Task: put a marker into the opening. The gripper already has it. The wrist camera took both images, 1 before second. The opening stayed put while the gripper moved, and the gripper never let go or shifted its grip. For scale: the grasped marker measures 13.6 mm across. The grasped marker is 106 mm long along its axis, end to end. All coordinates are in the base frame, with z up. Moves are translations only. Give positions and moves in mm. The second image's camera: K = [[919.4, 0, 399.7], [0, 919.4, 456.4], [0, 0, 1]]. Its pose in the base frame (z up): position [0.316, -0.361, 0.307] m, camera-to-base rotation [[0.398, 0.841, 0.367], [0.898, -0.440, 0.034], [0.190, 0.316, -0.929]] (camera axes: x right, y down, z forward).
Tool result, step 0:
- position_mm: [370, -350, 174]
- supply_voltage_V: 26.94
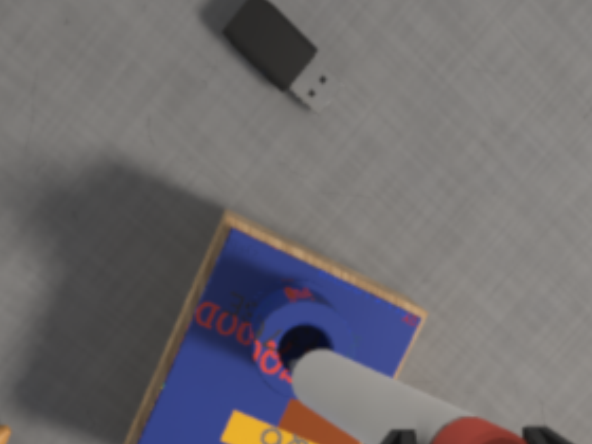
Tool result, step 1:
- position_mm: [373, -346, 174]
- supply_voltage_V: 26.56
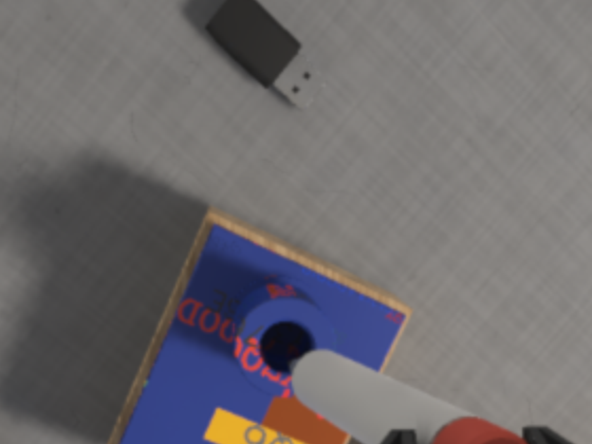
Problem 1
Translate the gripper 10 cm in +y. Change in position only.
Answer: [0, 100, 0]
